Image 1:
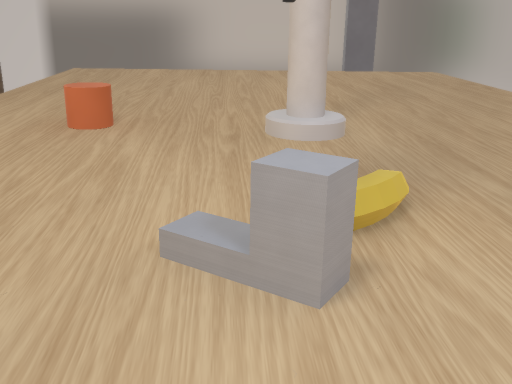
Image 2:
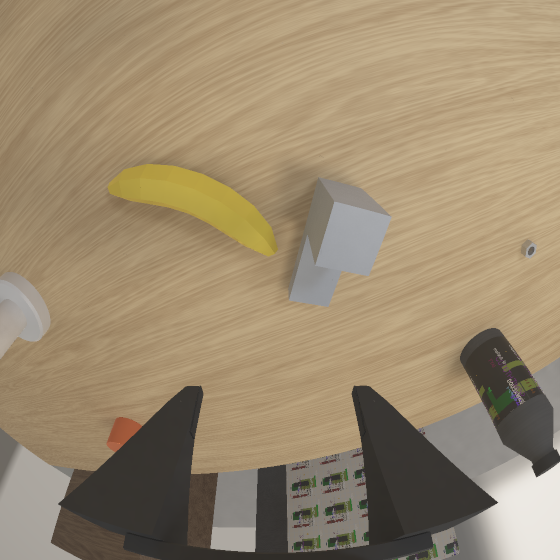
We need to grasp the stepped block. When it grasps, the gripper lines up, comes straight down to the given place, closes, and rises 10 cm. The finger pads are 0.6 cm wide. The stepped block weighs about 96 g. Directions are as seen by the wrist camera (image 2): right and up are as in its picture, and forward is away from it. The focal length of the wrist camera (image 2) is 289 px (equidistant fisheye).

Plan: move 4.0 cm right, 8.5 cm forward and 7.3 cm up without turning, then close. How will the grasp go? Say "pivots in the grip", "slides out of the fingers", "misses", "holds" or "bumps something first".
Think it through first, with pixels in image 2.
Open fingertips: (293, 237) and (379, 239)
Their height above the table: 2.1 cm
Way in: clear.
The fingers overlap it by 4.1 cm from their tips.
Width at the pads: 3.4 cm
Once gripped, the pads press on it about 5° from head-on.
Weight: about 96 g
Center of mass: (334, 236), 0.5 cm horizontally from the middle of where it's gripped
The pads can hold that.
Answer: holds

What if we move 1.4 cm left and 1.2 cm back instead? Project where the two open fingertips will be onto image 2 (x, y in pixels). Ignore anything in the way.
(159, 397) and (322, 403)

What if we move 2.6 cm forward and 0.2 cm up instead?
(215, 367) and (340, 367)

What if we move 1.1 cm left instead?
(176, 387) and (325, 390)

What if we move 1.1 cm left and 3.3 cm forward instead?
(197, 365) and (316, 367)
